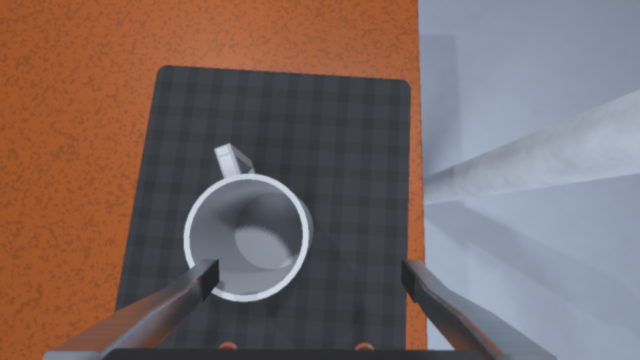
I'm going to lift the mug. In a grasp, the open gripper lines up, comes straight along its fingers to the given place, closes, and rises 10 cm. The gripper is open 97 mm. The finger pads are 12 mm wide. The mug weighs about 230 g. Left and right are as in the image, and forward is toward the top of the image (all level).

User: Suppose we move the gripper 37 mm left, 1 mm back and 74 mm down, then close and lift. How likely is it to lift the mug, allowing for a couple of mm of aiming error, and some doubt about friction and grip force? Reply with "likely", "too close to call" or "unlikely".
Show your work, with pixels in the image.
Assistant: Open fingertips: (209, 254) and (328, 254)
Their height above the table: 43 mm
Way in: clear.
The fingers overlap it by 52 mm from their tips.
Width at the pads: 73 mm
Once gripped, the pads press on it about 20° from head-on.
Weight: about 230 g
Center of mass: (261, 224)
The pads can hold that.
Answer: likely

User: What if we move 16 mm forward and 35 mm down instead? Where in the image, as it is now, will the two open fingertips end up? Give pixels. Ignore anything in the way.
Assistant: (241, 235) and (384, 236)

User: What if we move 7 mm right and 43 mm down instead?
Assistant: (253, 258) and (393, 258)
